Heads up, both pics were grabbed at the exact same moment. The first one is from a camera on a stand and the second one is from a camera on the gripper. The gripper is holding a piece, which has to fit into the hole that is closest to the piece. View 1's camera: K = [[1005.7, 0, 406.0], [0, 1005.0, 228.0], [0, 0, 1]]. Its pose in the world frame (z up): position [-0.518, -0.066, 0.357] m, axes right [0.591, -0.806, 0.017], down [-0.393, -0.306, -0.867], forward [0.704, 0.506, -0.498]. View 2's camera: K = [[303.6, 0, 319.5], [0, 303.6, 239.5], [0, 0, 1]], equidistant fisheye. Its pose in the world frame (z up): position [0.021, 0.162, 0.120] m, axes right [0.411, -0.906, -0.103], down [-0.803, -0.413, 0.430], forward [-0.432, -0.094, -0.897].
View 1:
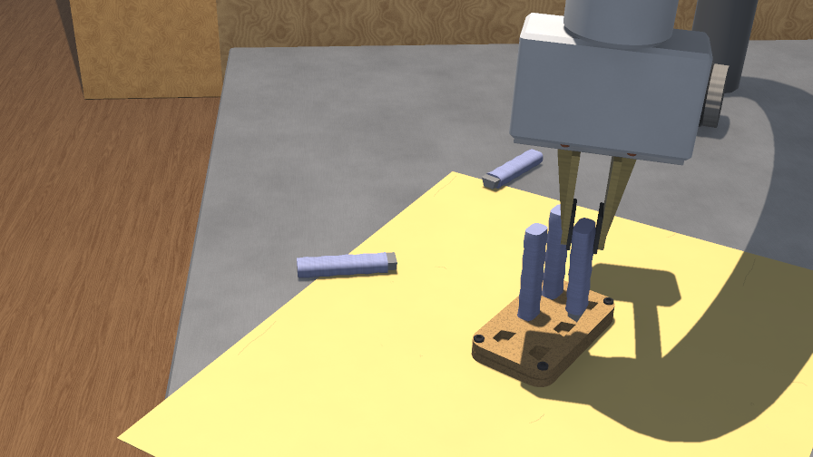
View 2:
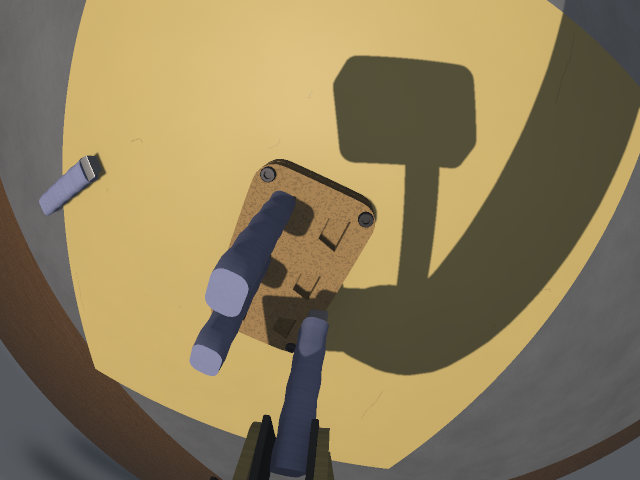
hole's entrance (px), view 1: (563, 327)
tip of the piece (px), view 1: (576, 314)
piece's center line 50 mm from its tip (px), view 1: (582, 249)
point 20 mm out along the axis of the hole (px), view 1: (566, 300)
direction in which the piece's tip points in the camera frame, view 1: [0.04, 0.78, 0.62]
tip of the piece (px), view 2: (315, 317)
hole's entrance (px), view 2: (305, 285)
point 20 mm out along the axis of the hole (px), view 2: (298, 312)
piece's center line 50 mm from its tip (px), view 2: (295, 427)
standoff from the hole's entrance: 15 mm
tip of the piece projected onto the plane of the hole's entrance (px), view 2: (319, 297)
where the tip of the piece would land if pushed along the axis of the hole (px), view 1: (573, 334)

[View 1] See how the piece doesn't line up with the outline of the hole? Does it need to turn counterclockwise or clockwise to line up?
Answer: clockwise

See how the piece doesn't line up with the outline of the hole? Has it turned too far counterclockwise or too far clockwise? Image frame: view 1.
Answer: counterclockwise

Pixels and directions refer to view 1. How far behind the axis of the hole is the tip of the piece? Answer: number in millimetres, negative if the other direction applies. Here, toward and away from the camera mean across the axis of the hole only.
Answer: -6

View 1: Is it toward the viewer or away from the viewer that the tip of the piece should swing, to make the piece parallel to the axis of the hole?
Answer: toward

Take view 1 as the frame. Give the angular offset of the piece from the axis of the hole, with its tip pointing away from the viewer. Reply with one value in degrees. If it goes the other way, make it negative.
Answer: 9

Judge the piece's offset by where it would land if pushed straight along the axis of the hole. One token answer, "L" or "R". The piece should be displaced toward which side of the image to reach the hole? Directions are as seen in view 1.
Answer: L

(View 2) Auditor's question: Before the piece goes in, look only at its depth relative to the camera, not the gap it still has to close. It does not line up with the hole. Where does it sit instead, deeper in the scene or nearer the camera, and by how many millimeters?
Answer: Deeper in the scene, 5 mm
